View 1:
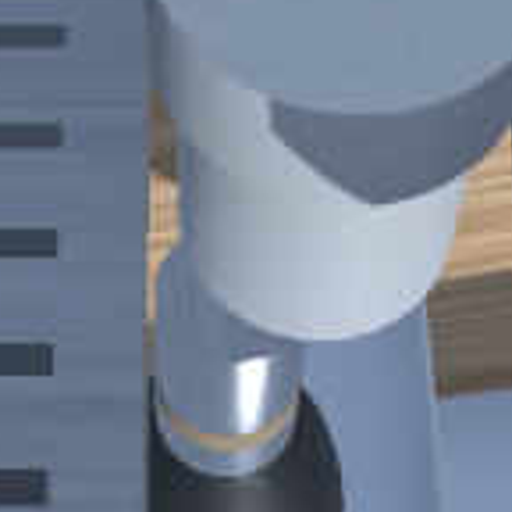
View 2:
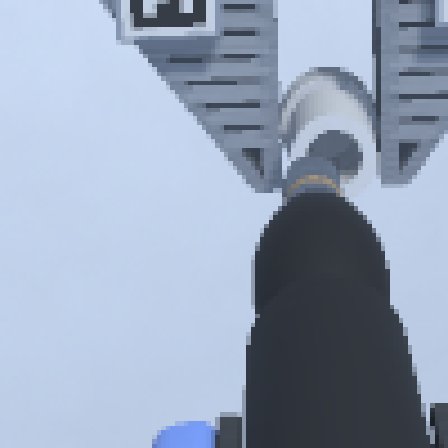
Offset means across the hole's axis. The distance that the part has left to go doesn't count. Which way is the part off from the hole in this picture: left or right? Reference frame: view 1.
left

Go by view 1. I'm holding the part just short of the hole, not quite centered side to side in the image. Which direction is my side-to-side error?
Leftward.

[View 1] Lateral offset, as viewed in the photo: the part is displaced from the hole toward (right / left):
Left
